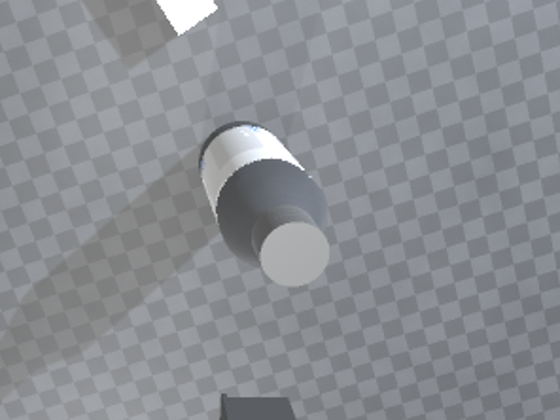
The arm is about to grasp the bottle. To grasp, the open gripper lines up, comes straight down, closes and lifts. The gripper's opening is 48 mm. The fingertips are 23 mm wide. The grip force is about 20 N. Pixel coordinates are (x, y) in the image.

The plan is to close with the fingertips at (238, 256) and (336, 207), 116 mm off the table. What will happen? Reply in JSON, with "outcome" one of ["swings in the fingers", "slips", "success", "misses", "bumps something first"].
{"outcome": "success"}
